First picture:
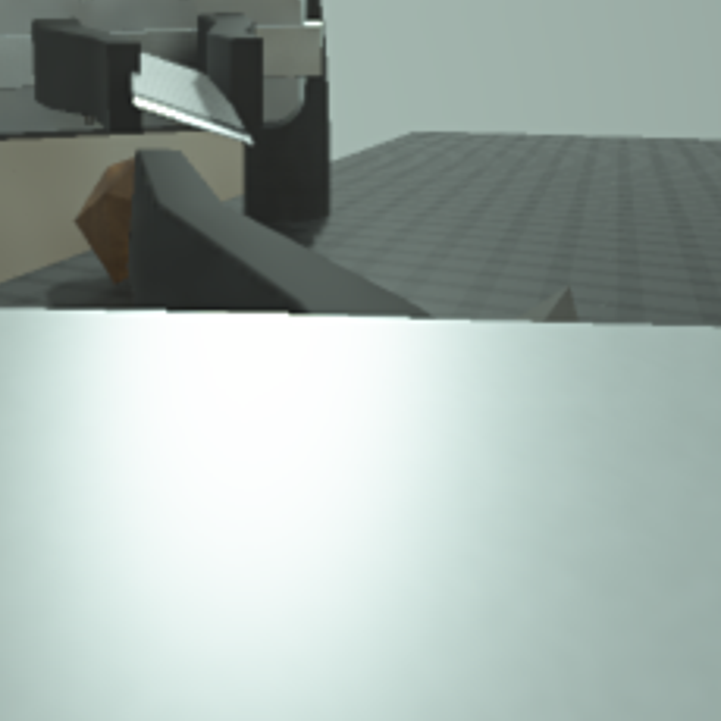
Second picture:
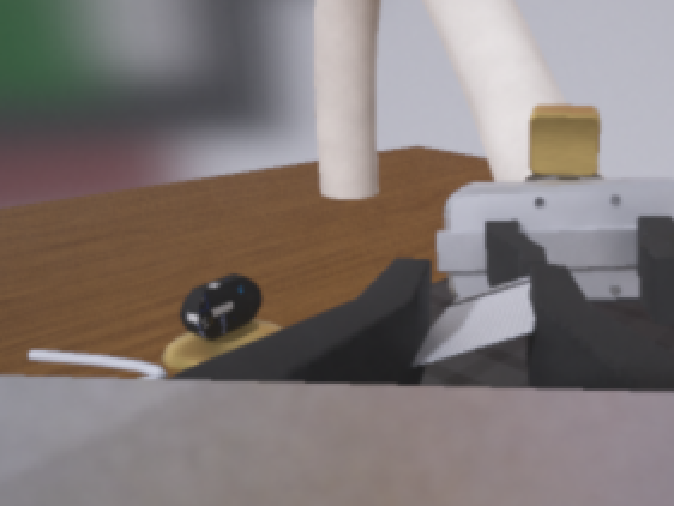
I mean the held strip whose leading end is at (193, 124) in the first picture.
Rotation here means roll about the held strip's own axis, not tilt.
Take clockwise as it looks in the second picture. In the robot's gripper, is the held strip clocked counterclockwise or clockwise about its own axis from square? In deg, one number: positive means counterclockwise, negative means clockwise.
20
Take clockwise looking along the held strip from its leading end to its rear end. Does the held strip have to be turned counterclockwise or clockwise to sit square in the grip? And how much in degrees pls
counterclockwise, 20°
